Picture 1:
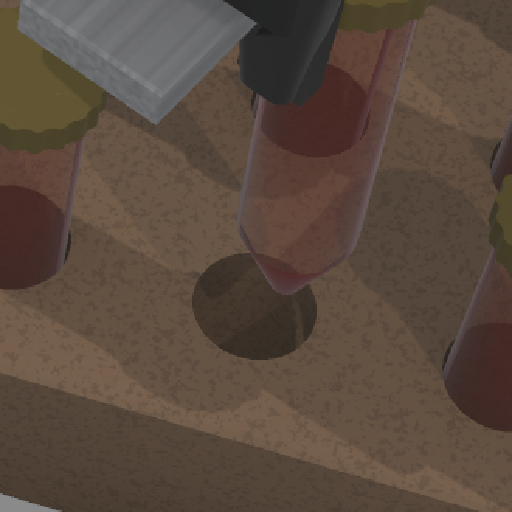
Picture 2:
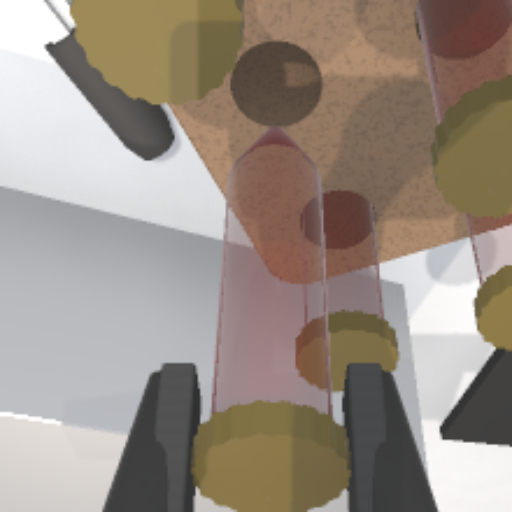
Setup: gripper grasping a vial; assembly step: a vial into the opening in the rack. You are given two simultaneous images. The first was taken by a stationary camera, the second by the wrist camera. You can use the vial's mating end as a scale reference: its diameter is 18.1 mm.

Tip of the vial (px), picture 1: [284, 282]
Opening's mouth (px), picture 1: [254, 305]
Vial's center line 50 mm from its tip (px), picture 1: [330, 84]
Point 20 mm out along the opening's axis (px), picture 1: [274, 236]
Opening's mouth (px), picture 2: [276, 86]
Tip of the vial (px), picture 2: [275, 136]
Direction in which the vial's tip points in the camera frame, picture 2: [0.00, -0.82, 0.57]
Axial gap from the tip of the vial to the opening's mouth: 11.5 mm
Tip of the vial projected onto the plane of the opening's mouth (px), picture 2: [275, 103]
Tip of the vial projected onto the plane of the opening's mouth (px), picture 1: [273, 320]
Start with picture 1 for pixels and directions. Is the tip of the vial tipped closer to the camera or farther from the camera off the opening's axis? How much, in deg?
Closer, 1 degree
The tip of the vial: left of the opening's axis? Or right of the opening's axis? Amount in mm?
Right, 3.4 mm
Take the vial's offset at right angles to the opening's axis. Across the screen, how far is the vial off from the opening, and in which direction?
3.4 mm to the right
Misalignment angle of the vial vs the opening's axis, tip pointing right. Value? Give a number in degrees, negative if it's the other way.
2
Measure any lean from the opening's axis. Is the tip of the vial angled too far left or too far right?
Too far right
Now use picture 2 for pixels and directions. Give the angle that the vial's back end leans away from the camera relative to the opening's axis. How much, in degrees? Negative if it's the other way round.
-2
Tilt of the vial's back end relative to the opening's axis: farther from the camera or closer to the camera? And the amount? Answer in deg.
Closer, 2 degrees
